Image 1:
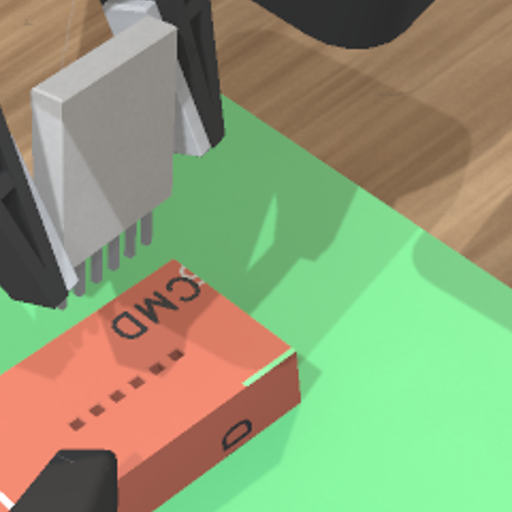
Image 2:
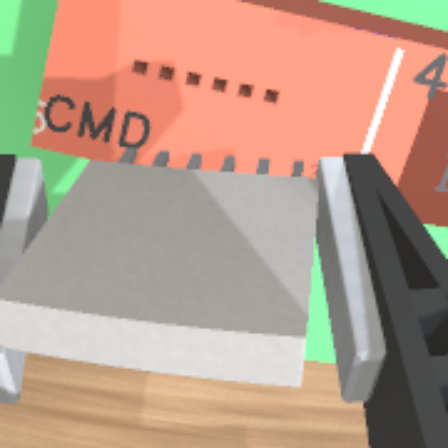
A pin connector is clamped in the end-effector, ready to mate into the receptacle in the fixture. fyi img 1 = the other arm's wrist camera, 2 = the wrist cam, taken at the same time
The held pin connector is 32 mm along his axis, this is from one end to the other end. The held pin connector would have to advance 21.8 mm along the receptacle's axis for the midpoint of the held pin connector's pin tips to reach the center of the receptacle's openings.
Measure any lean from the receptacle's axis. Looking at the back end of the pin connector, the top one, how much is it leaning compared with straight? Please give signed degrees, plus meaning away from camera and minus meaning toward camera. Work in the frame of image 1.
+6.7°
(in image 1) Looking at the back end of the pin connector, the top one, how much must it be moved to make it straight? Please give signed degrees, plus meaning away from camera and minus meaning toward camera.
-6.7°
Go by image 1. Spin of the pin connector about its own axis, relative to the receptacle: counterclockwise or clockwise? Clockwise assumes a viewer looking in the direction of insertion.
counterclockwise
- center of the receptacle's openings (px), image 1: (126, 388)
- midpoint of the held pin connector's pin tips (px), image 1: (104, 274)
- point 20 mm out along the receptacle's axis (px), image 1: (106, 284)
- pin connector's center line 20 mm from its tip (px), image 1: (105, 140)
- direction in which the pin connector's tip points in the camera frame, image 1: [-0.07, 0.74, 0.67]
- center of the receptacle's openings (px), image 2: (206, 82)
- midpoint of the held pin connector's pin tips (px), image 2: (213, 159)
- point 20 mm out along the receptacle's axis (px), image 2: (212, 151)
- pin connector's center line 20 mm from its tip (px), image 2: (175, 261)
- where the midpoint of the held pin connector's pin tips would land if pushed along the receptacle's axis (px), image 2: (206, 82)
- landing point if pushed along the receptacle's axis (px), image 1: (127, 388)
